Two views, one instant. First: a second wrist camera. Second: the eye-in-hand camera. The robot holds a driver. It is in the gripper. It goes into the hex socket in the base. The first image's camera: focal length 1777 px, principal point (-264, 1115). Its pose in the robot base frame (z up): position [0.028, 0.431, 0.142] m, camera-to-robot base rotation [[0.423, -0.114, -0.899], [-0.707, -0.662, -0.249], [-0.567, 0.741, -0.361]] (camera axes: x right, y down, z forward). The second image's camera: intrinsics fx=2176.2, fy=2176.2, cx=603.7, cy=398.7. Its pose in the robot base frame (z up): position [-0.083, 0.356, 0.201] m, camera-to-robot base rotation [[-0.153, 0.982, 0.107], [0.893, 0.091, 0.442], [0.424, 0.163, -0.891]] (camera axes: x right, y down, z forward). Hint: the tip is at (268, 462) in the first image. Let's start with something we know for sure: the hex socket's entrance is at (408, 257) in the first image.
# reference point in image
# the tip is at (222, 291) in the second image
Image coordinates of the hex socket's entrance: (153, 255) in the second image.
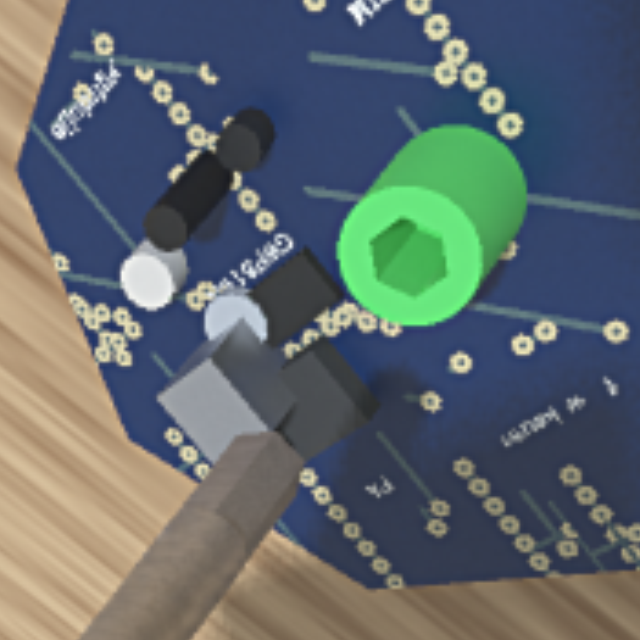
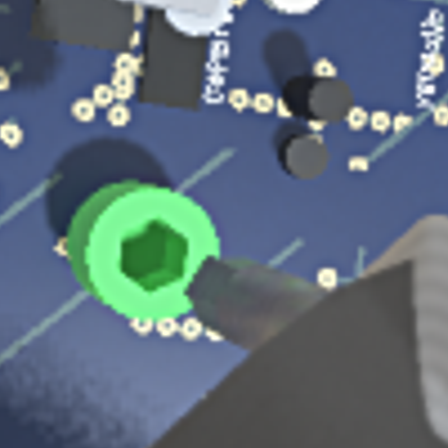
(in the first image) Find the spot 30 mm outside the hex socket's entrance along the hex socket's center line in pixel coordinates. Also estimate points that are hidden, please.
(232, 489)

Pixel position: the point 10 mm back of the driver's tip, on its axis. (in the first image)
(205, 546)

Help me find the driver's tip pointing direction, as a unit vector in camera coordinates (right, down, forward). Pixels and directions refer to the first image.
[0.57, -0.74, 0.36]

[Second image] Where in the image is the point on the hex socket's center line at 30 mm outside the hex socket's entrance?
(248, 296)

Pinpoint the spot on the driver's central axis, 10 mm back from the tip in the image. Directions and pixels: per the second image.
(258, 308)

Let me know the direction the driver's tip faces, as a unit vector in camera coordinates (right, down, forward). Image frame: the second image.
[-0.42, -0.16, 0.89]

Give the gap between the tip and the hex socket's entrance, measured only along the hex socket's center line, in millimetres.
25.8

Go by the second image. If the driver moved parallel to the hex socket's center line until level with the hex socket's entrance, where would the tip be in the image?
(143, 257)

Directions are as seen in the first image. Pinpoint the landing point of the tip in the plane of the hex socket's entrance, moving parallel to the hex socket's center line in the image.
(417, 264)

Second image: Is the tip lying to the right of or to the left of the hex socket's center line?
left

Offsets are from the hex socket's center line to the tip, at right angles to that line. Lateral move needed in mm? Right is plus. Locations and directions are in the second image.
0.9 mm

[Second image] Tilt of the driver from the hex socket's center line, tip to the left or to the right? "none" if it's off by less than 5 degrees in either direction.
none
